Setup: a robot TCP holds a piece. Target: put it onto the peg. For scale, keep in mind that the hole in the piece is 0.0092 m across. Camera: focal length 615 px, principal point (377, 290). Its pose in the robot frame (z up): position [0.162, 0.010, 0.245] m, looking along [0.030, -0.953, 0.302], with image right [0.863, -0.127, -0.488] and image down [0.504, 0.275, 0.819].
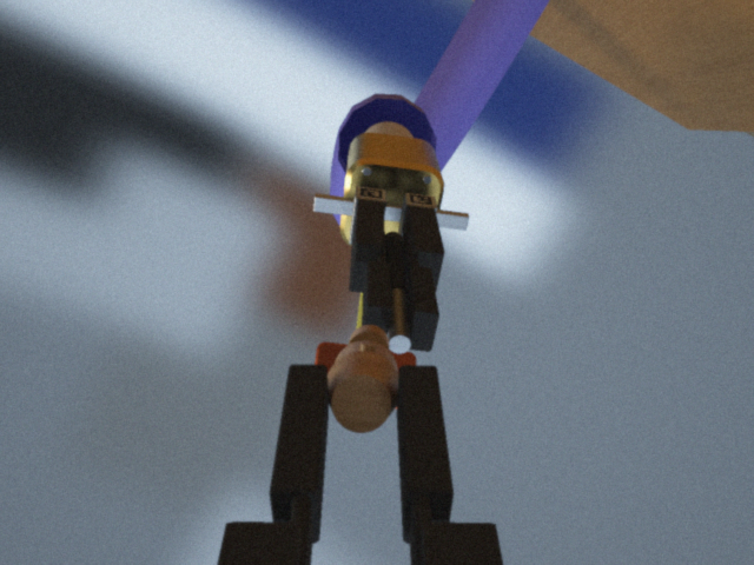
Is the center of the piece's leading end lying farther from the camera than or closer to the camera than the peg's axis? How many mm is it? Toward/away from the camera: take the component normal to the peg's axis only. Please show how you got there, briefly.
Leading end at (369, 344), peg at (399, 344)
Gap along the axis ≈ 4.9 mm
Pushed straight on, it lands at (369, 337)
Its miss has a component of 8.5 px closer to the camera
Scale that way ≈ 2.14 px/mm
Offset = 8.5 / 2.14 = 4.0 mm
Answer: closer, 4.0 mm
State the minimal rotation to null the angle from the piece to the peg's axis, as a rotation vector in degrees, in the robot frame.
[20, -3, -13]
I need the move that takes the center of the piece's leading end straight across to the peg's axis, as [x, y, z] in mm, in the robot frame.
[11.8, -2.4, -2.7]
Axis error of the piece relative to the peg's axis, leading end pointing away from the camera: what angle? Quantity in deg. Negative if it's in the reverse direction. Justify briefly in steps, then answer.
If it were straight, the piece would be seen about 35° from end-on
It's seen about 11° from end-on
Its back end leans 35 - 11 = 24° closer to the camera, so its leading end points farther from the camera
Answer: +24
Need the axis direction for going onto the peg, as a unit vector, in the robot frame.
[-0.23, -0.96, -0.14]
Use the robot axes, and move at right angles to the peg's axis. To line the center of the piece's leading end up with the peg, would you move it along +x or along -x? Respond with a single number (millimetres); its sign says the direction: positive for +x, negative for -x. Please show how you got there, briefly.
Move right ≈ 11.7 mm, along [0.85, -0.13, -0.52]
Move farther from the camera ≈ 4.0 mm, along [0.48, -0.24, 0.85]
x: 11.7 × 0.85 + 4.0 × 0.48 = 11.9 mm
Answer: +11.9
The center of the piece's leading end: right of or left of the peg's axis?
left
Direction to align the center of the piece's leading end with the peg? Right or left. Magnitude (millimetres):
right, 11.7 mm
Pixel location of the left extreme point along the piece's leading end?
(349, 344)
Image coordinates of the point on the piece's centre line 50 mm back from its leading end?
(365, 375)
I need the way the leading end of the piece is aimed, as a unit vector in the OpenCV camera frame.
[0.01, -0.10, 1.00]
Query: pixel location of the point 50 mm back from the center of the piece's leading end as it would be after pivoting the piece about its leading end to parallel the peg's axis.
(368, 436)
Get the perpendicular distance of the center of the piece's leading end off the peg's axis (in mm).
12.3 mm
